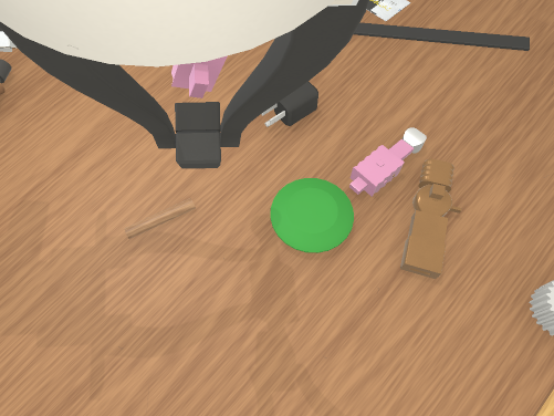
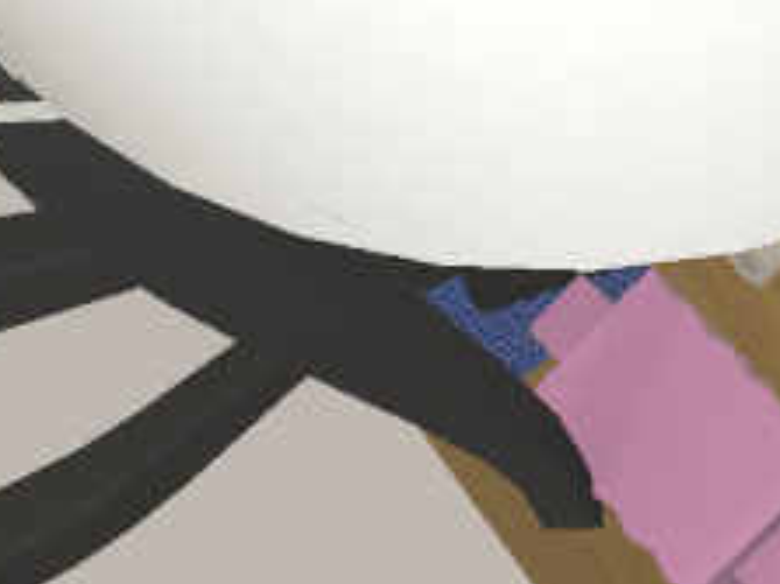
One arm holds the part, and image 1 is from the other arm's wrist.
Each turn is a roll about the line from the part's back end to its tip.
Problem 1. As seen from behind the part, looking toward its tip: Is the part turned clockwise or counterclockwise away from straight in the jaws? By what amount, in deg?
18.4° counterclockwise

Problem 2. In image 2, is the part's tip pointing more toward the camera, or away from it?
Away

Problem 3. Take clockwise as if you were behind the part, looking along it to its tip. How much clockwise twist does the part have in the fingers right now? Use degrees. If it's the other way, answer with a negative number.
-18.4
